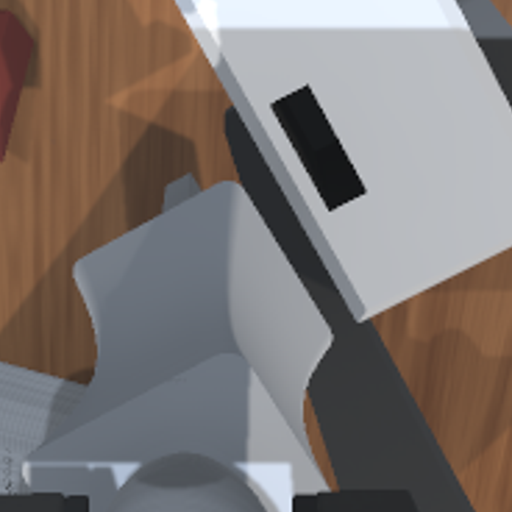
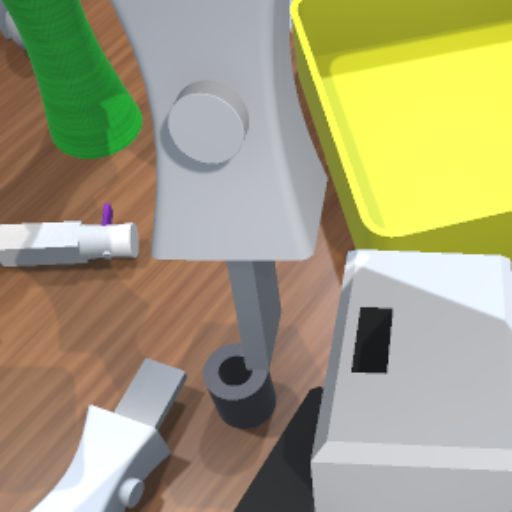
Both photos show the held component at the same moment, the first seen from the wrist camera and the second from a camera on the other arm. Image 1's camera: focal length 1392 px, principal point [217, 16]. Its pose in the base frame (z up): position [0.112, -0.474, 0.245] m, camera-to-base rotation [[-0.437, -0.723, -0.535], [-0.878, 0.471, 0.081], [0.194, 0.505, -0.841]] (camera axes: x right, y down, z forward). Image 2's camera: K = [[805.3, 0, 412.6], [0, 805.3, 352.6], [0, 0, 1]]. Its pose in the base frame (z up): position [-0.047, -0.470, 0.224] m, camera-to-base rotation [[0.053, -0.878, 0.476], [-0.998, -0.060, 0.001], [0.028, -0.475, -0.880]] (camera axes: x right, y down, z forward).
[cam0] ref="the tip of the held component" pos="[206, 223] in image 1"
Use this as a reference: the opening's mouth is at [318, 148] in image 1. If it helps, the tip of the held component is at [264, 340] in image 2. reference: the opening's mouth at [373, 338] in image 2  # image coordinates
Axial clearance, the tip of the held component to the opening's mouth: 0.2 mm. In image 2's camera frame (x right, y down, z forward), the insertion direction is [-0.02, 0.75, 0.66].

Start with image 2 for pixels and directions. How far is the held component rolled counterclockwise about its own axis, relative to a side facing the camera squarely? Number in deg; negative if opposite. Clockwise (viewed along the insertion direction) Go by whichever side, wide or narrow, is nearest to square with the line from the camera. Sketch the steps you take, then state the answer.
Across its tip, its midline runs from [254, 340] to [275, 340]
Square to the camera, that would run from [254, 342] to [275, 339]
So it's rolled about 14° clockwise
Answer: -14
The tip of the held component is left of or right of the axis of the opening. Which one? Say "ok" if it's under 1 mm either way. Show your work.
Tip at [264, 340], opening at [373, 338]
Gap along the axis ≈ 0.2 mm
Pushed straight in, it lands at [265, 341]
Its miss has a component of 108.0 px left
Scale that way ≈ 6.9 px/mm
Offset = 108.0 / 6.9 = 15.7 mm
Answer: Left
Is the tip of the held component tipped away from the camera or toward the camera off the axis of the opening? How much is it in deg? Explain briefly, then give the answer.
If it were straight, the held component would be seen about 50° from end-on
It's seen about 50° from end-on
Its rear end leans 50 - 50 = 0°
Answer: 0°
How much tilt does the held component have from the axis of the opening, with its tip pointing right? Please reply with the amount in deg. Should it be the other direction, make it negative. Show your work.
Tip at [264, 340]
30 mm back along its center line: [235, 151]
If it were straight, that would be at [240, 151]
The difference has a component of 5.4 px left
At about 8.43 px/mm, that's 5.4 / 8.43 = 0.6 mm
Its rear end leans asin(0.6 / 30) = 1° that way, so its tip points right
Answer: 1
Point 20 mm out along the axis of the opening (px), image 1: [335, 213]
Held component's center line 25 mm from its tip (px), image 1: [202, 321]
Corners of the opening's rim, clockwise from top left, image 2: [360, 306], [393, 308], [387, 373], [351, 372]
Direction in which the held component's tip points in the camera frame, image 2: [0.00, 0.75, 0.66]
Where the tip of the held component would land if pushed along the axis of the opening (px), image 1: [206, 222]
